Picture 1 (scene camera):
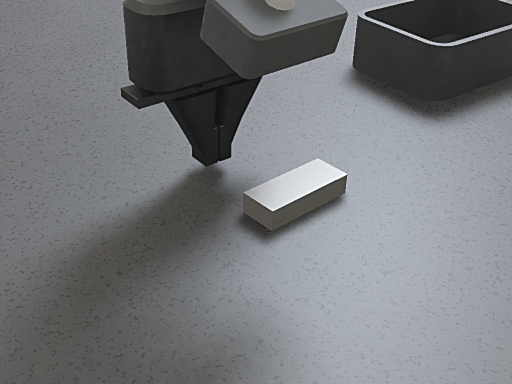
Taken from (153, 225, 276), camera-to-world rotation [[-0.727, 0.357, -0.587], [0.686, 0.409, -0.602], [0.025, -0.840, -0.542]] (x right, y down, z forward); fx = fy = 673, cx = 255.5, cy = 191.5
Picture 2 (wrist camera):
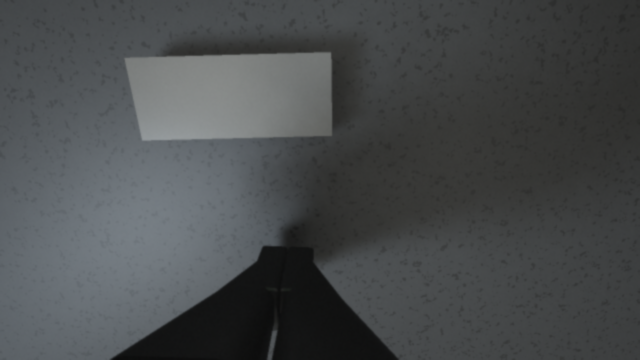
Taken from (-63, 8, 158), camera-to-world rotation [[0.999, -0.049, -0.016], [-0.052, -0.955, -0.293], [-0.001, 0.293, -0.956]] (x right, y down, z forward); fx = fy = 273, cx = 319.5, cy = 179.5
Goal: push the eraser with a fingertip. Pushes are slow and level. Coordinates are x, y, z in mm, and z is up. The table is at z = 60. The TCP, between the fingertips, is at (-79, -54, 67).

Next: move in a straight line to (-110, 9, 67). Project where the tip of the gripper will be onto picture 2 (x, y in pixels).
(175, 99)

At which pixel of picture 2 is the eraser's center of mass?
(238, 98)

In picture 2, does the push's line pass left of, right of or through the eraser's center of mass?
Left of it

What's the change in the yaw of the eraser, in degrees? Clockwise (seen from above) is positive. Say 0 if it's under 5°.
32
